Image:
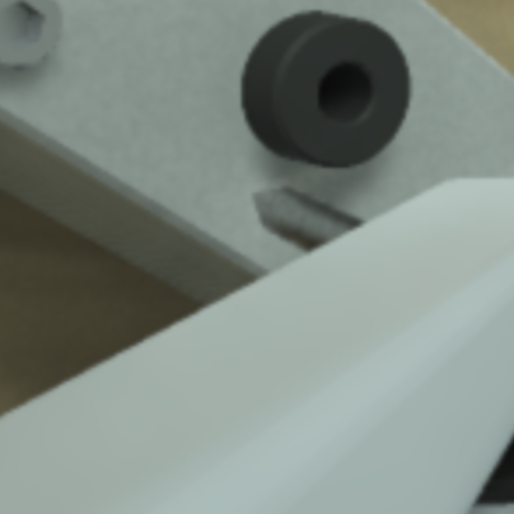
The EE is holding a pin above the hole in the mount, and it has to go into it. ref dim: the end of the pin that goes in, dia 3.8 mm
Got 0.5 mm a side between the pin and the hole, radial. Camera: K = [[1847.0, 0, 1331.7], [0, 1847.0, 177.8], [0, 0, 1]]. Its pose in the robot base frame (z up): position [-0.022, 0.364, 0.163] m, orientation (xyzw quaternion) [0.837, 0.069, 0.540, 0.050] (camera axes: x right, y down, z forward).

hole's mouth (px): (347,93)
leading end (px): (255,195)
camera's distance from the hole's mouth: 16.7 cm
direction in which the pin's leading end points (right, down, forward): [-0.77, -0.21, 0.61]
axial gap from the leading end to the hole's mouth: 1.9 mm
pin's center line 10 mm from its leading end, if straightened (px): (345,217)
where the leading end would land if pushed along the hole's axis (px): (239,191)
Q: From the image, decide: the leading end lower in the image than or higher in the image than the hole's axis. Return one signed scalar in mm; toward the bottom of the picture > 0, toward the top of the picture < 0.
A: 9.2
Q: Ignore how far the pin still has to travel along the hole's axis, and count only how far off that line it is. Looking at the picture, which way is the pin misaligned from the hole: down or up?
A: Down
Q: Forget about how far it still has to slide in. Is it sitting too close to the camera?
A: Yes
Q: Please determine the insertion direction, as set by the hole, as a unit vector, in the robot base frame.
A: [0.00, 0.00, -1.00]
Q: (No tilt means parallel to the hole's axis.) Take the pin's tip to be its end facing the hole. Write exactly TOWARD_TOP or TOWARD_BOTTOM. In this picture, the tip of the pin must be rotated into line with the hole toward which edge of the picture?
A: TOWARD_BOTTOM
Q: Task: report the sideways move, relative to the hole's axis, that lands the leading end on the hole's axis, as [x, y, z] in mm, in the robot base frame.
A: [7.7, 8.3, 0.0]
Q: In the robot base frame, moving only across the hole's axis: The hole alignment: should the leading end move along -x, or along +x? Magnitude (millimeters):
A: 7.7 mm +x
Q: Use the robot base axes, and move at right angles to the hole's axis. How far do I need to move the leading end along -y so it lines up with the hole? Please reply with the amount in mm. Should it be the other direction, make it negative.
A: -8.3
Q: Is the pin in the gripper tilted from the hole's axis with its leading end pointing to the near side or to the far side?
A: far side
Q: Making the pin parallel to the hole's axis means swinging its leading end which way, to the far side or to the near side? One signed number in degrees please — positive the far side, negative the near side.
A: -13
